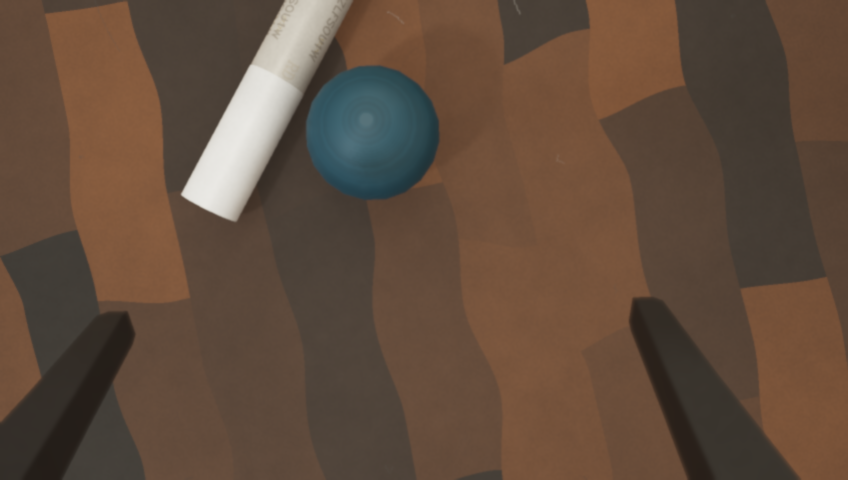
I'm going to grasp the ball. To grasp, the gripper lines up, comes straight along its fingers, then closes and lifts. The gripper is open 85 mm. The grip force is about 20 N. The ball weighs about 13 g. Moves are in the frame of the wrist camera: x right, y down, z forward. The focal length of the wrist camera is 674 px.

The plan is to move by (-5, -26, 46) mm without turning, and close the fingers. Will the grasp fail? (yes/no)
yes

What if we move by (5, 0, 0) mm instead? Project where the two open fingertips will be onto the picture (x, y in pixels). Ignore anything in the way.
(160, 322) and (660, 309)

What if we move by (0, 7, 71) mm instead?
(242, 315) and (551, 307)

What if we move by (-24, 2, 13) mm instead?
(36, 322) and (483, 310)

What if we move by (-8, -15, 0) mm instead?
(83, 233) and (581, 218)

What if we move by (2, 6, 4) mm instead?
(152, 354) and (633, 342)

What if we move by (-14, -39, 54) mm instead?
(168, 142) and (508, 131)
